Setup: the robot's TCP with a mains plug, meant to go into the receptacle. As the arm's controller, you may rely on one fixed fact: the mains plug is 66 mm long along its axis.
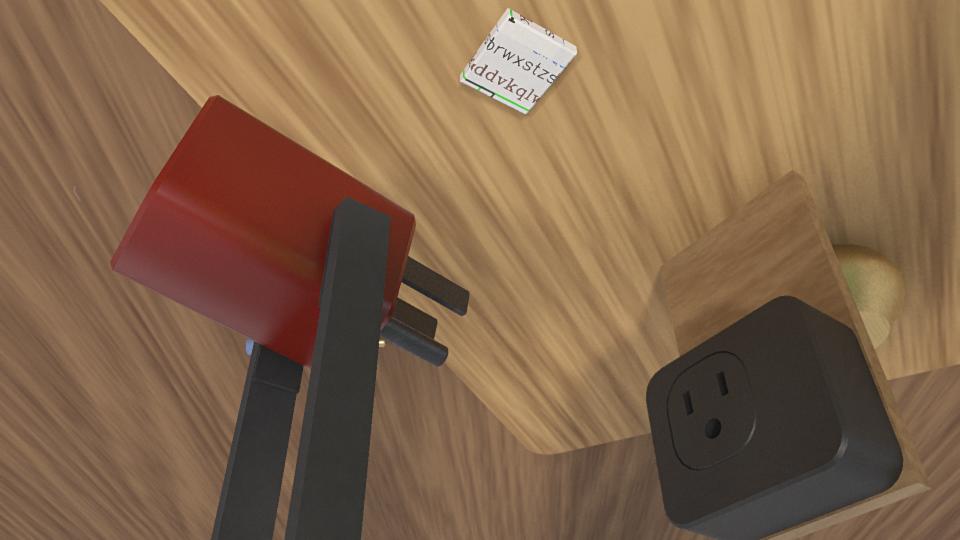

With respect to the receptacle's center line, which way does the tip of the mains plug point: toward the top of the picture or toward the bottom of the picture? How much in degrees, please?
Down, 6.9 degrees
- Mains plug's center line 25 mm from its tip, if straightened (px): (344, 296)
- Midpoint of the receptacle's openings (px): (708, 409)
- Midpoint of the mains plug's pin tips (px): (447, 336)

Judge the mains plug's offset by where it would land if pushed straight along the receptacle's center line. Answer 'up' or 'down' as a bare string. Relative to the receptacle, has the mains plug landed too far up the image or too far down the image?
down

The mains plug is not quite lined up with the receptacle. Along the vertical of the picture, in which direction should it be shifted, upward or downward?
Upward
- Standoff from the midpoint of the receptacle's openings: 8.73 cm
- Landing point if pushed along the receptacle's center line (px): (719, 442)

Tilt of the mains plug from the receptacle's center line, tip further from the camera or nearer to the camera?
Nearer

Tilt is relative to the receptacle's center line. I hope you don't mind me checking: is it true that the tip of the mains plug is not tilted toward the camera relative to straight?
No
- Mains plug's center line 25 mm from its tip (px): (348, 281)

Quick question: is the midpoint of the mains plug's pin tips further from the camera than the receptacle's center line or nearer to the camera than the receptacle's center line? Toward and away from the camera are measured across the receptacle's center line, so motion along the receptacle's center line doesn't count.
Nearer
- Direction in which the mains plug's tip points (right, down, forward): [0.80, 0.48, 0.35]
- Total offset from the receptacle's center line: 1.05 cm
